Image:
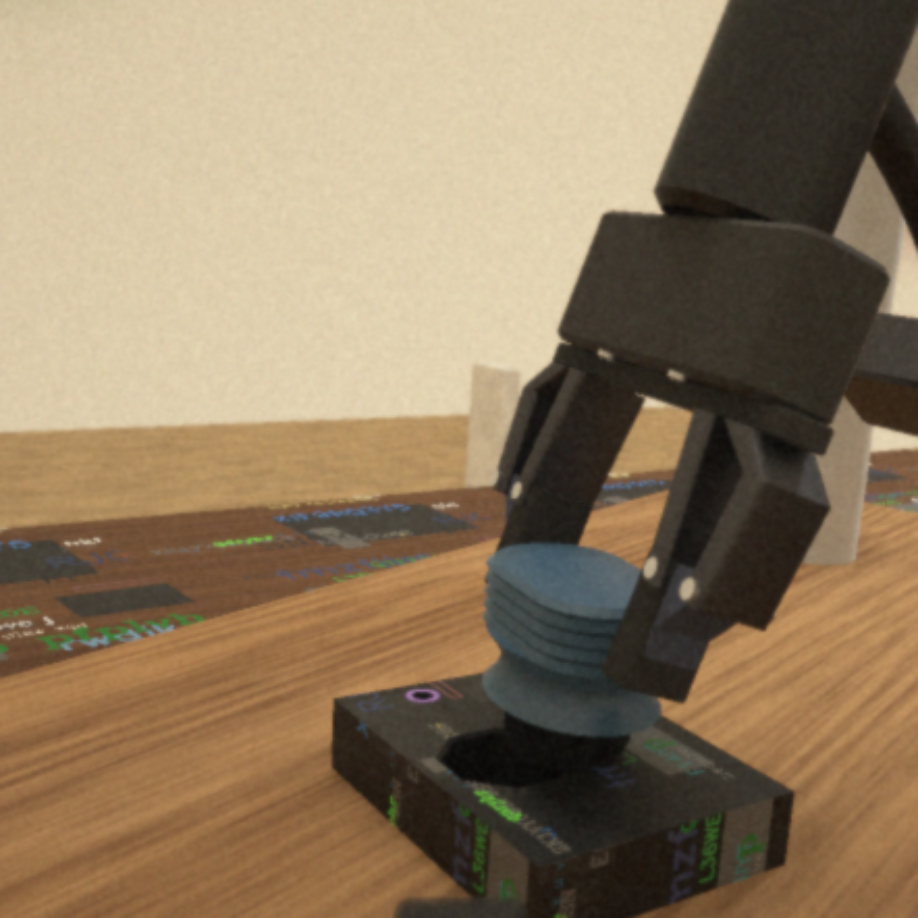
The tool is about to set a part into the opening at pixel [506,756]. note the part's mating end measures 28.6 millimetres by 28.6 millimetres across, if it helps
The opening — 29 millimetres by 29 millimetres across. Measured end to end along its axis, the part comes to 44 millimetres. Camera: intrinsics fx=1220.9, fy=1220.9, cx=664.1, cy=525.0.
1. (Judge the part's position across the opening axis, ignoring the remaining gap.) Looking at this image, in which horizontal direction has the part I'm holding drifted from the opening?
To the right.
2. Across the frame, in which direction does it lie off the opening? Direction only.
right
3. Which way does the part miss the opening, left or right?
right
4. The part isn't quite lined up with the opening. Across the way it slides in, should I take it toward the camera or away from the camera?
toward
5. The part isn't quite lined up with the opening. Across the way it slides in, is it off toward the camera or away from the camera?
away
